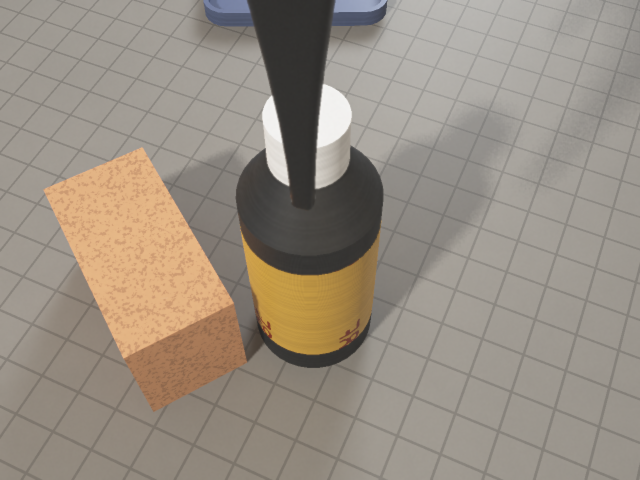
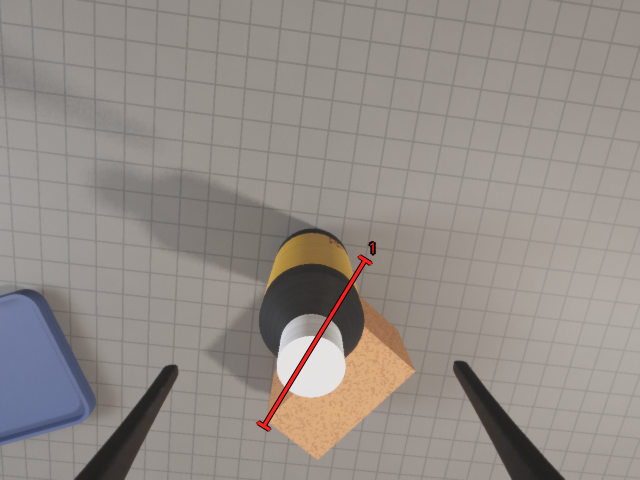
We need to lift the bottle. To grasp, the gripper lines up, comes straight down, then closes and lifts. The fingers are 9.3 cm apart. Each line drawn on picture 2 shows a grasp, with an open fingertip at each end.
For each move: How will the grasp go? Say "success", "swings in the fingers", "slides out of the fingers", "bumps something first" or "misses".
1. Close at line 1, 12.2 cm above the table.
success
